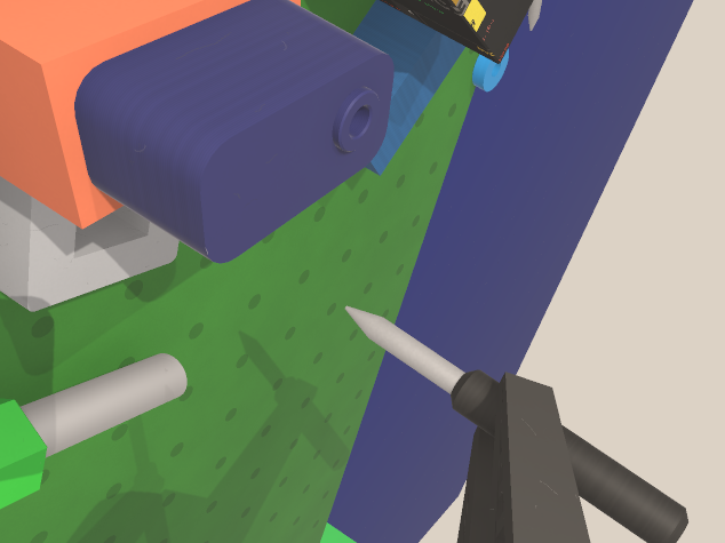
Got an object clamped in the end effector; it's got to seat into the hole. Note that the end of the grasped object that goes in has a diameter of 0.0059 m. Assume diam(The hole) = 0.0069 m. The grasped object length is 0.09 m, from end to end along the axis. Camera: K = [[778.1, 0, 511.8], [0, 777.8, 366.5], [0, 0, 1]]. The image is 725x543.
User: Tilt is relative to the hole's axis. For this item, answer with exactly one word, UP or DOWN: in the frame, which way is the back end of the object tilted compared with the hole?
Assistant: DOWN
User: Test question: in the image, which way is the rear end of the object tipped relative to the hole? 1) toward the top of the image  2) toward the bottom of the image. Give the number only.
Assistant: 2
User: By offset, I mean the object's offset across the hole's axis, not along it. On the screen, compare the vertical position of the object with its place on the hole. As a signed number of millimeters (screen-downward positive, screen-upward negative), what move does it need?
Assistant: -36.3 mm
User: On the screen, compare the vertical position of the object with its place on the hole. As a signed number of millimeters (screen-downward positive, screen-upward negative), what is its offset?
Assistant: +36.3 mm
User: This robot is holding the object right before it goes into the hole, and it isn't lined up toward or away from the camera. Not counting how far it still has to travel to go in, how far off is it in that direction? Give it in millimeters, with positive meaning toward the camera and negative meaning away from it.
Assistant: -19.2 mm
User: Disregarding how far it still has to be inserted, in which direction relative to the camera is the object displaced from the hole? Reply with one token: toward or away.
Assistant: away
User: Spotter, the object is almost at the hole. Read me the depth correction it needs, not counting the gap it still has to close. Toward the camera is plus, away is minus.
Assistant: +19.2 mm
